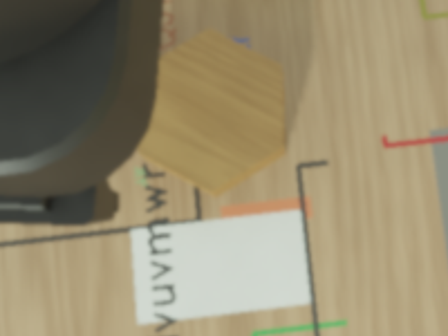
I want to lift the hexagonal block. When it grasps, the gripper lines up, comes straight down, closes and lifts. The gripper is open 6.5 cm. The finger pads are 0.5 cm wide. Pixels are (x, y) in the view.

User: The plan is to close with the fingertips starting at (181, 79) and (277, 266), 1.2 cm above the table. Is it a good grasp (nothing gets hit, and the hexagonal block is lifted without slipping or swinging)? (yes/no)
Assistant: no
